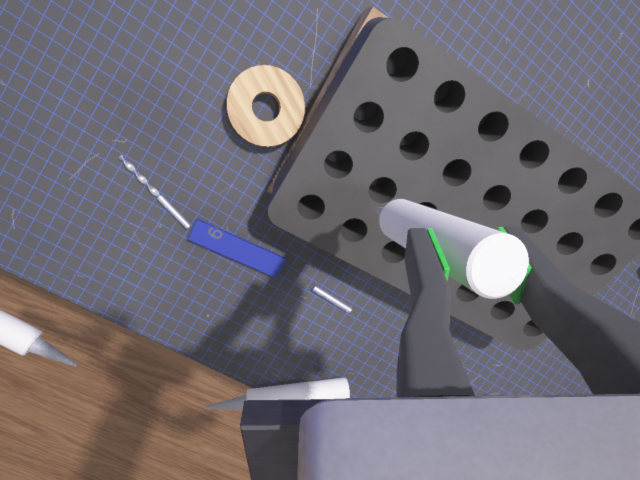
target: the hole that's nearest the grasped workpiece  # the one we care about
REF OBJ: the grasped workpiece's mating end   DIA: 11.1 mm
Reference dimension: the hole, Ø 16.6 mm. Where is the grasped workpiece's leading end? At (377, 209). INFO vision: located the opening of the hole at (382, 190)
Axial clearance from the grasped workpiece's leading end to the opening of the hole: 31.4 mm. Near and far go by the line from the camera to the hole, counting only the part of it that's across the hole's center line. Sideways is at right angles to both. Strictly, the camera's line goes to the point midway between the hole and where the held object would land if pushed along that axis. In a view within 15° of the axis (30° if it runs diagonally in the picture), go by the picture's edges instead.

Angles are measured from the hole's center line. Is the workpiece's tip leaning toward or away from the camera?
It's leaning away from the camera.
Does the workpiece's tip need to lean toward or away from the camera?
It needs to lean toward the camera.
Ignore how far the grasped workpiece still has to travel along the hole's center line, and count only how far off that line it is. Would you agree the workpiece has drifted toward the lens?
Yes
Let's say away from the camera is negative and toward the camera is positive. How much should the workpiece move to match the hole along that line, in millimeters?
-4.7 mm
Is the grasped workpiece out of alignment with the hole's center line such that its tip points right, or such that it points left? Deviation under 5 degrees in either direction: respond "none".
Left
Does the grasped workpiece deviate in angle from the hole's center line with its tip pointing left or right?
Left
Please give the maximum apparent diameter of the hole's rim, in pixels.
29 px
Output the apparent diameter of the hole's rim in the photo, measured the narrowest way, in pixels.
26 px
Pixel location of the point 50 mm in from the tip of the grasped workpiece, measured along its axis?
(415, 227)
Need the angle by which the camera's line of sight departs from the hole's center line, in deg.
24 degrees
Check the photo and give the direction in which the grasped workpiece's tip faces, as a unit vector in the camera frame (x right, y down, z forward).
[-0.17, -0.21, 0.96]
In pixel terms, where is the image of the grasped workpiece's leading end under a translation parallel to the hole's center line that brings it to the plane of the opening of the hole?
(370, 186)
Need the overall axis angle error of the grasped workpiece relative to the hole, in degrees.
18 degrees
